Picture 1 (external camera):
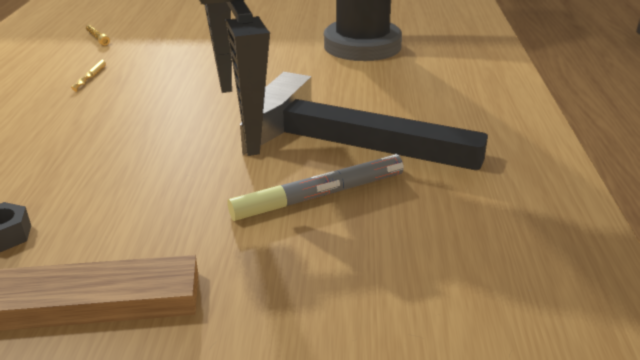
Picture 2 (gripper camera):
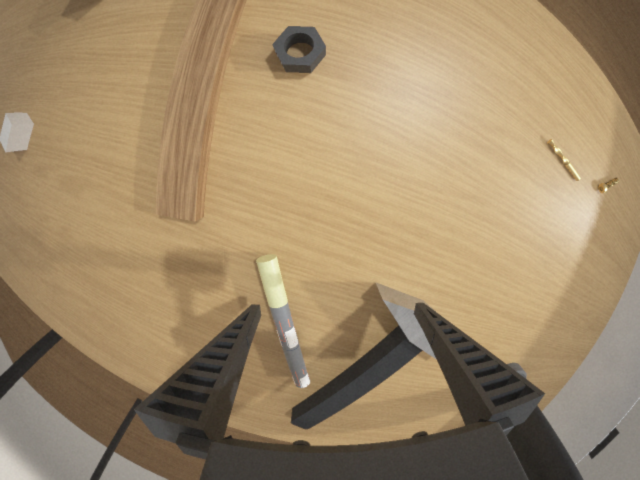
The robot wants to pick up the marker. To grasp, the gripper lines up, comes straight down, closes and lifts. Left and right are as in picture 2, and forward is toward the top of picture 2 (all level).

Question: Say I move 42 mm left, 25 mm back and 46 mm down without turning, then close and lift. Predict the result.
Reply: It's held firmly, and lifts cleanly.
